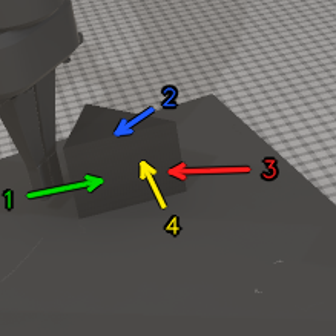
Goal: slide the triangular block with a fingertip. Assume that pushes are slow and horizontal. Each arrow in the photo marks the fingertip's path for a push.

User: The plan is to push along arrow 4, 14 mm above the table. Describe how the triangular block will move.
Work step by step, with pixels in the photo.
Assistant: The push goes from [163, 206] to [143, 163].
In the photo, it goes mostly up.
The center of mass is at [115, 159]. Projected to the push's height, it's at [117, 172].
The push's line passes right of the center of mass.
Pushing up, right of the center of mass, turns it counterclockwise.
Answer: It slides, and turns counterclockwise by about 45° (seen from above).
